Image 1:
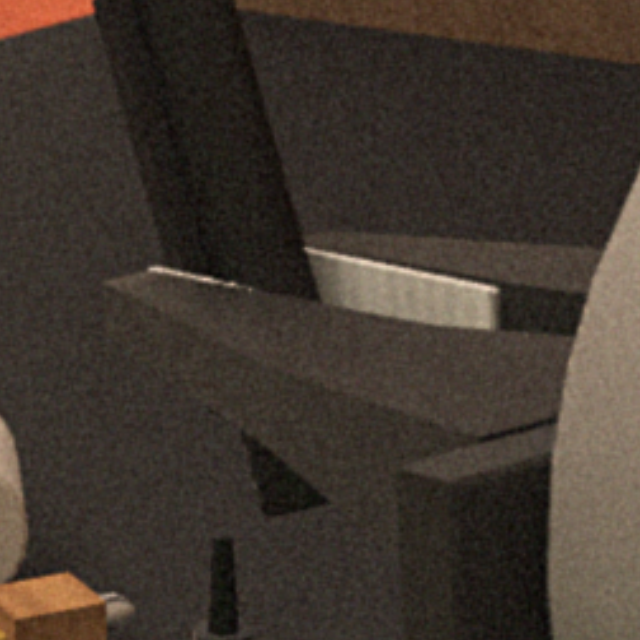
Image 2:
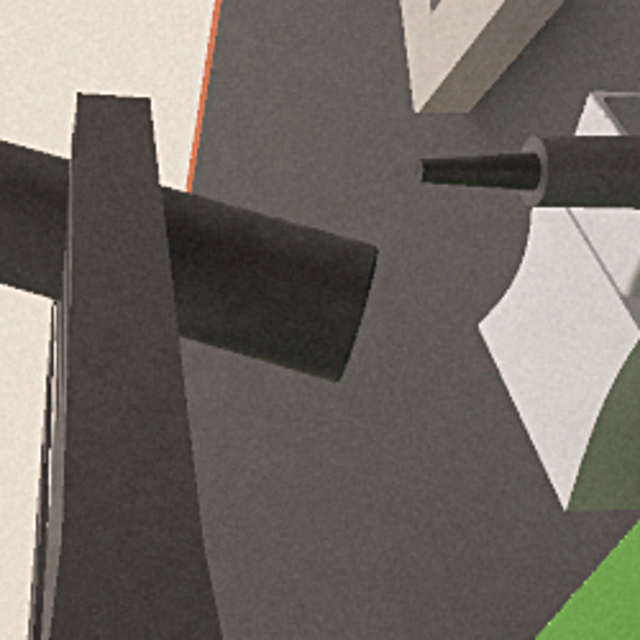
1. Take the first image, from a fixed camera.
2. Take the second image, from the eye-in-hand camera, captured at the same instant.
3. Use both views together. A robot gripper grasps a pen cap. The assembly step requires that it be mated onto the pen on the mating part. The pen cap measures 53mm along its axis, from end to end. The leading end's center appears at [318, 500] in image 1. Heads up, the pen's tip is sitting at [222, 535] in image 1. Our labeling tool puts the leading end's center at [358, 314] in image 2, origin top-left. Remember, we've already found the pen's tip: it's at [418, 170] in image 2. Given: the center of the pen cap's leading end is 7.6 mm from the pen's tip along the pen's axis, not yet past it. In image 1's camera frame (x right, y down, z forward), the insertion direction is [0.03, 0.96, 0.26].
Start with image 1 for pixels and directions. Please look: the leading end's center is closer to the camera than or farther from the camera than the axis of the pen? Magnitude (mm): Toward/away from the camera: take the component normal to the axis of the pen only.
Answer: closer, 10 mm
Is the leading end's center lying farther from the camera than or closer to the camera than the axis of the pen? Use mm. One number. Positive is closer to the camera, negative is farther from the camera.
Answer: 10
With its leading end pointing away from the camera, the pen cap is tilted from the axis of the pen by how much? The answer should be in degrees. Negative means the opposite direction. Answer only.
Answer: -15
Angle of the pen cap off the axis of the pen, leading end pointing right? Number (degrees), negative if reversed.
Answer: 16
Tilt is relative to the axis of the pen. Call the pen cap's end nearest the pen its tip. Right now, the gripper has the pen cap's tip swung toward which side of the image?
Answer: Right
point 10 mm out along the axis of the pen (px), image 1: [222, 439]
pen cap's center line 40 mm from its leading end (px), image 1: [201, 93]
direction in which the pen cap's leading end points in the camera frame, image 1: [0.27, 0.96, -0.03]
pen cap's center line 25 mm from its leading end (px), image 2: [48, 225]
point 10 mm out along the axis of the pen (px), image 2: [301, 170]
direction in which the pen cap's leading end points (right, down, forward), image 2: [0.95, 0.28, -0.11]
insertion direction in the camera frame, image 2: [0.99, -0.01, 0.13]
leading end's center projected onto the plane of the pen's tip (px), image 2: [454, 314]
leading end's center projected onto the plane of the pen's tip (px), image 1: [318, 576]
